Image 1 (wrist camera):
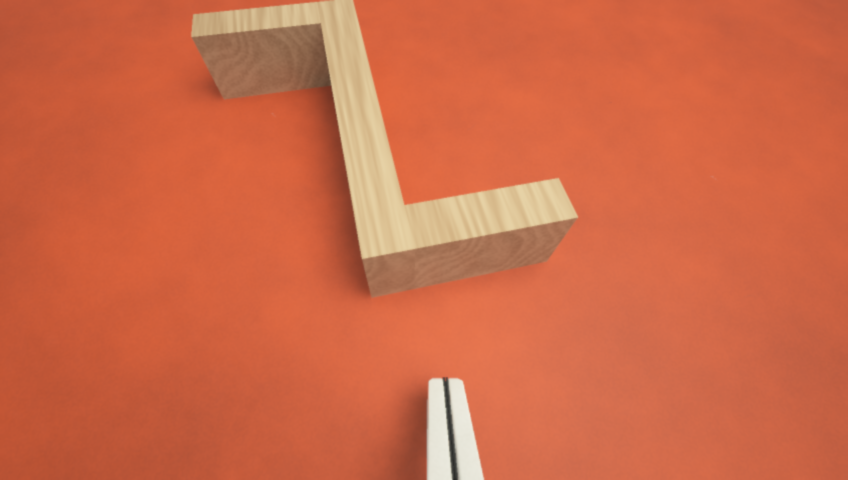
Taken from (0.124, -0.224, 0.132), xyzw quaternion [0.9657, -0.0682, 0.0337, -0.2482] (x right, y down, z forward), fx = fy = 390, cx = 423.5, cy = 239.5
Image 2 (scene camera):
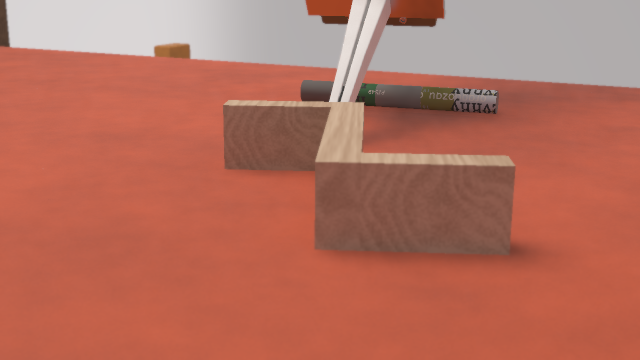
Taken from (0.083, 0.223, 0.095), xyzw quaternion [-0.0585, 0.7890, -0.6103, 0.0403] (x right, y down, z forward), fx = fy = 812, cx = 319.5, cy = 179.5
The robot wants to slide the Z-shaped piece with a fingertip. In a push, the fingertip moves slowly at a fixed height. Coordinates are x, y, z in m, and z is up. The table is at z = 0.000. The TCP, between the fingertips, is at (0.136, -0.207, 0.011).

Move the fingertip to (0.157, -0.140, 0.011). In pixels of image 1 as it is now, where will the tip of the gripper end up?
(468, 194)

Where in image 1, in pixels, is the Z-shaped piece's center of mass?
(360, 131)

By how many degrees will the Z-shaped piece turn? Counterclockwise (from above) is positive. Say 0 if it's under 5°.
13

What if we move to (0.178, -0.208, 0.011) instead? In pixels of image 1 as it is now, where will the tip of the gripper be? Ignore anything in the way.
(579, 366)
